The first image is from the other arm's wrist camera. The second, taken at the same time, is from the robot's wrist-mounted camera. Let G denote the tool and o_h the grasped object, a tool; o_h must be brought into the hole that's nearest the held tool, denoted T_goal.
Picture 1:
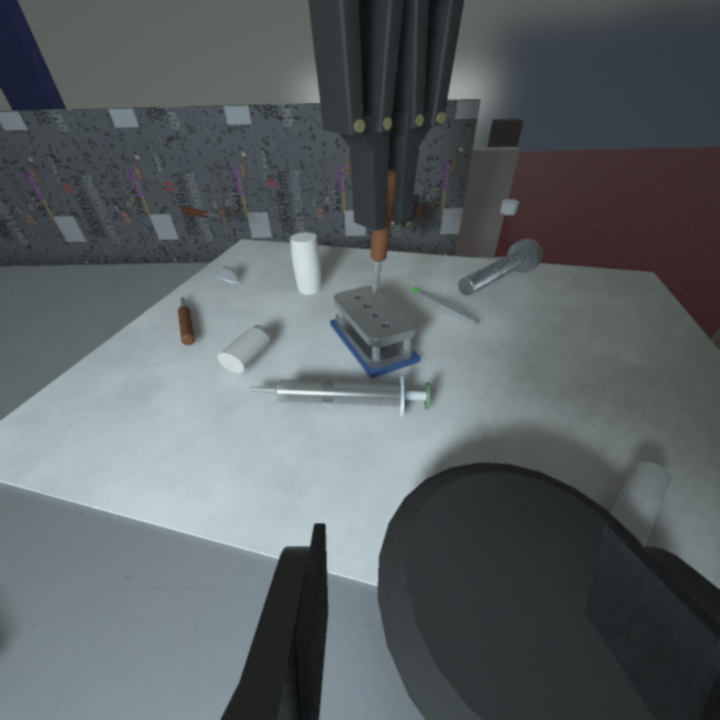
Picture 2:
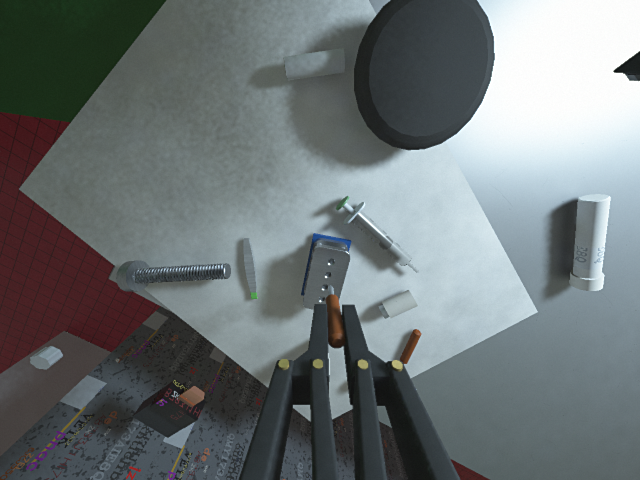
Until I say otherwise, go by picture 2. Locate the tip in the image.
(330, 285)
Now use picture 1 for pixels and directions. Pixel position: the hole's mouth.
(376, 314)
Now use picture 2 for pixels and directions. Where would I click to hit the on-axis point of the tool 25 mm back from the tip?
(331, 298)
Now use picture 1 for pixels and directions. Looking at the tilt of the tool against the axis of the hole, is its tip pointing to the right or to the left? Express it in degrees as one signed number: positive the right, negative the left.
-5
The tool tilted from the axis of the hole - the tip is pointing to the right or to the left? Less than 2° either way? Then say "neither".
left
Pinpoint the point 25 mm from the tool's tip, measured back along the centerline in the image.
(378, 259)
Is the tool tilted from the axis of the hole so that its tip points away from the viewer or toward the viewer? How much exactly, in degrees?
6° away
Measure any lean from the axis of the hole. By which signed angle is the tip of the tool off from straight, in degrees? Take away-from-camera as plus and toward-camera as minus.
+6°
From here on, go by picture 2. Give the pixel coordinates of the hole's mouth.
(328, 274)
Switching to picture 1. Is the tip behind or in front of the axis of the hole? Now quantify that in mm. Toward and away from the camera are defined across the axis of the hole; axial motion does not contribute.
0.2 mm behind
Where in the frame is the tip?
(374, 294)
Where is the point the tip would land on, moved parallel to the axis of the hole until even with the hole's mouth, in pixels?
(373, 314)
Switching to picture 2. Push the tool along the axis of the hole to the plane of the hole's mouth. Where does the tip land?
(329, 276)
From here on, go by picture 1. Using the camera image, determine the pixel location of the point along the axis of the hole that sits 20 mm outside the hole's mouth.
(376, 288)
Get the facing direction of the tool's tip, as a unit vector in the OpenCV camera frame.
[-0.06, 0.68, 0.73]
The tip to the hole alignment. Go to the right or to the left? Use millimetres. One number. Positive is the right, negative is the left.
1.7
